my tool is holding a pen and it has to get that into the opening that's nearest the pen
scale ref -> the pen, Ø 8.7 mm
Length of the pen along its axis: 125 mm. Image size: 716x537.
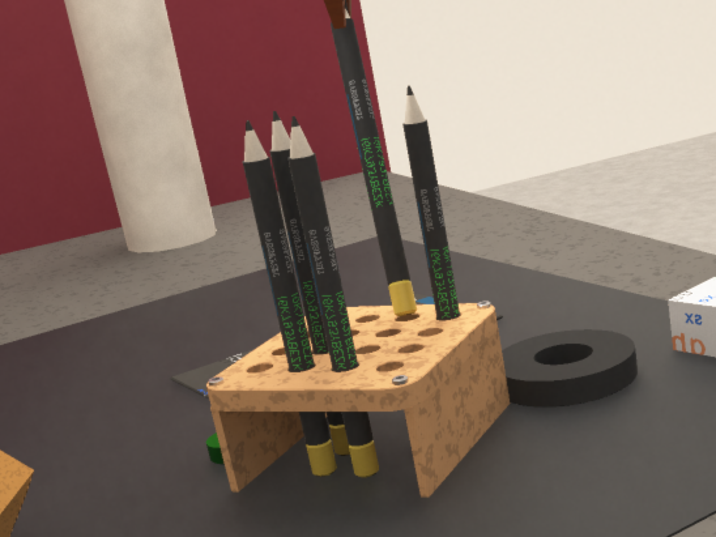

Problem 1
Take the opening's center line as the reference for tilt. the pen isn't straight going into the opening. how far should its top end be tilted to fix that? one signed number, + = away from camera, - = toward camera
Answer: -20°
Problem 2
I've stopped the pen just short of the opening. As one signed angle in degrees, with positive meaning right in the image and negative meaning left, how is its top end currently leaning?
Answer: -2°
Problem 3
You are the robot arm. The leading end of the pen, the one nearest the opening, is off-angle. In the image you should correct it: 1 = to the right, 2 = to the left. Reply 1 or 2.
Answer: 2
